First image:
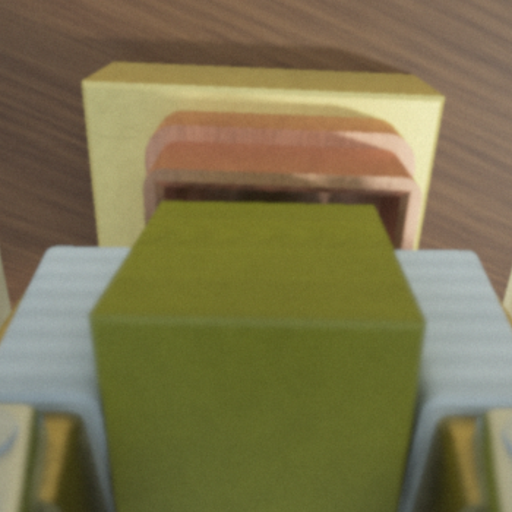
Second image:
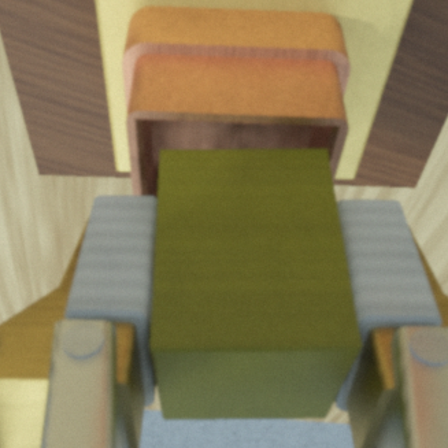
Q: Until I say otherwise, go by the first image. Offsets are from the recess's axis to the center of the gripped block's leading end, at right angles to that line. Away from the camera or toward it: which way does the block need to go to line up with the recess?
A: away

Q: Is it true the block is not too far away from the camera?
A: Yes

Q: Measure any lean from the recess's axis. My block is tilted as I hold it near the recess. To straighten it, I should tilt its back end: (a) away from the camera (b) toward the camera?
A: a

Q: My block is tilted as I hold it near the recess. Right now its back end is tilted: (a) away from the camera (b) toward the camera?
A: b

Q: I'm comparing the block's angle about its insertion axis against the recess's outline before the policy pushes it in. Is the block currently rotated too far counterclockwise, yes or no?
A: Yes.

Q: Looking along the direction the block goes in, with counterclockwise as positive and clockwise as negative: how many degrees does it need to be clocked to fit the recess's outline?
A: -2°

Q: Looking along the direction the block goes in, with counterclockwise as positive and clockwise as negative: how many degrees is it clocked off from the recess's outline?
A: 2°

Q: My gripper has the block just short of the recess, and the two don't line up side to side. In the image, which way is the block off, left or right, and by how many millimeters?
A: Left, 1 mm

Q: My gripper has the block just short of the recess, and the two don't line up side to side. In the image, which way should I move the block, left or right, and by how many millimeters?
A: Right, 1 mm

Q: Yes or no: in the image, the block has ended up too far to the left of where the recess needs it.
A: Yes
